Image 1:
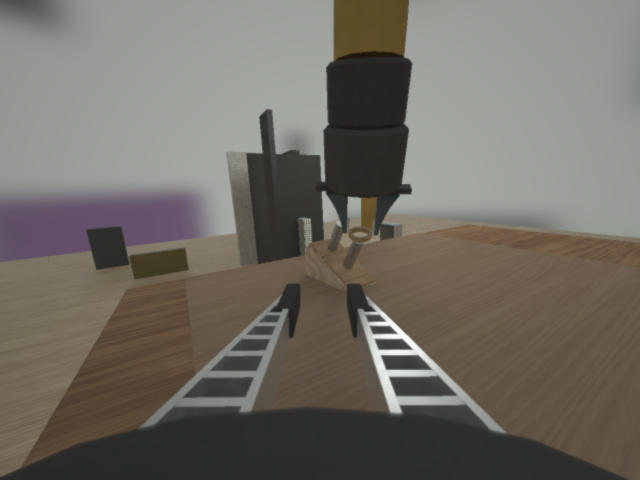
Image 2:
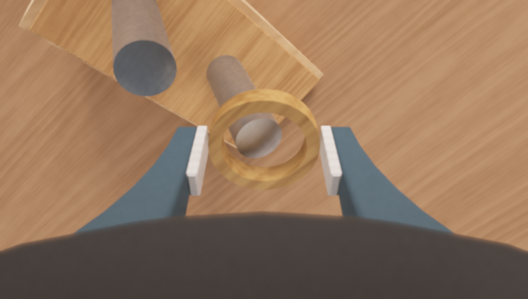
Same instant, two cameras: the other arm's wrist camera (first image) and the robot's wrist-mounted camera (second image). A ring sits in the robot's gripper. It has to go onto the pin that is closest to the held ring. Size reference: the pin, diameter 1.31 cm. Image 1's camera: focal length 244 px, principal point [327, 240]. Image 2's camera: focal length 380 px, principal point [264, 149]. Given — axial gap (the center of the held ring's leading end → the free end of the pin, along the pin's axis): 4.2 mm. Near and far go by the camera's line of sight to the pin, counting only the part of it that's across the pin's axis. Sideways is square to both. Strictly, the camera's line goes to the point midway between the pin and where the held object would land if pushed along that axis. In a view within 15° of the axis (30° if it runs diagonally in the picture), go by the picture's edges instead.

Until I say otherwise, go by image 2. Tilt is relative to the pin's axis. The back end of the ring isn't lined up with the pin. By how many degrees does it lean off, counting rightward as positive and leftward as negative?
-16.1°
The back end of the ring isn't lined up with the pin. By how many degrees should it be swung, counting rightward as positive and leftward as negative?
+16.1°
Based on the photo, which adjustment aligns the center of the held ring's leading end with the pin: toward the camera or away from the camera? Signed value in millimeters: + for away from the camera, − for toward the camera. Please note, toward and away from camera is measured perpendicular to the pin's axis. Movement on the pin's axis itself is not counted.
3.8
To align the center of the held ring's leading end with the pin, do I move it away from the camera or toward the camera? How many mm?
3.8 mm away
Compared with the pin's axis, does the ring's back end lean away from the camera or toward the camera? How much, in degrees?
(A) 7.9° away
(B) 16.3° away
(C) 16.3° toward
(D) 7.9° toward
D
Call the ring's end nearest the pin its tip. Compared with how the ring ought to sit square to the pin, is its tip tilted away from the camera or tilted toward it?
Away from the camera
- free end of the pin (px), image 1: [358, 241]
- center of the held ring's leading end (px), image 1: [360, 236]
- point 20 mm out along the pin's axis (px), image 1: [364, 227]
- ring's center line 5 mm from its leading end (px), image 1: [360, 232]
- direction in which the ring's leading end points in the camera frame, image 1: [0.03, 0.85, 0.53]
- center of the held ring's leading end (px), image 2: [264, 135]
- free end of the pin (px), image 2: [259, 138]
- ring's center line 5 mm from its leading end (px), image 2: [264, 147]
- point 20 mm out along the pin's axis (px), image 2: [284, 188]
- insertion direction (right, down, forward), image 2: [-0.31, -0.59, 0.74]
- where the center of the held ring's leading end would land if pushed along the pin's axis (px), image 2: [259, 126]
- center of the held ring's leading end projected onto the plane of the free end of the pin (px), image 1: [358, 239]
